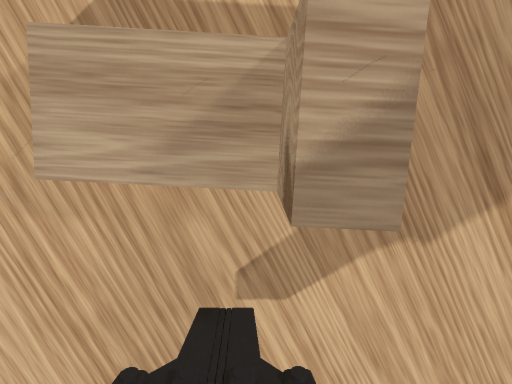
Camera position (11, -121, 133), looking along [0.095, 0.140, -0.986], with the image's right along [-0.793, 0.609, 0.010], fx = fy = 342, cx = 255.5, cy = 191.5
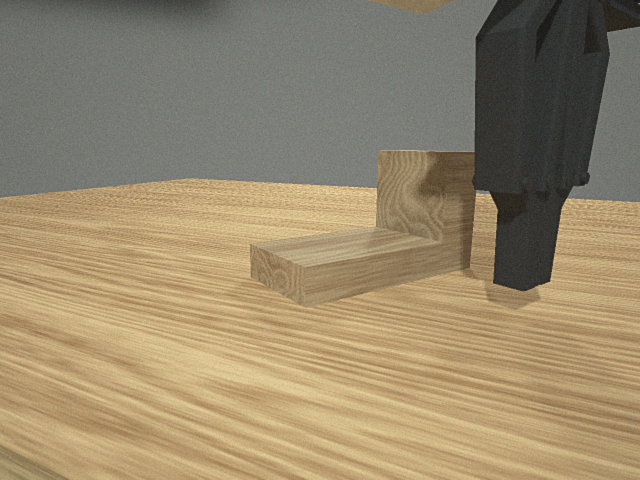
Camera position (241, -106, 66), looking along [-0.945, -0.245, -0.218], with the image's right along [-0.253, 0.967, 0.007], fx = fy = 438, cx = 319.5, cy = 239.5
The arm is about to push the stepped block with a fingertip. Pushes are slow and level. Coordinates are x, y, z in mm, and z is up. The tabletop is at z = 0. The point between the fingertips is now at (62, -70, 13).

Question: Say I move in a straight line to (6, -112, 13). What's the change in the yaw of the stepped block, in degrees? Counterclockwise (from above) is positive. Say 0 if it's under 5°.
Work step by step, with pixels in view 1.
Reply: The push goes from (226, 322) to (280, 144).
In view 1, it goes mostly up.
The center of mass is at (238, 114).
The push's line passes right of the center of mass.
Pushing up, right of the center of mass, turns it counterclockwise.
Answer: 20

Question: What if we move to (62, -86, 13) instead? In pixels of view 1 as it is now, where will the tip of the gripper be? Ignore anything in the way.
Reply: (200, 292)

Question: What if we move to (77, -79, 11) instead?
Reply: (183, 323)
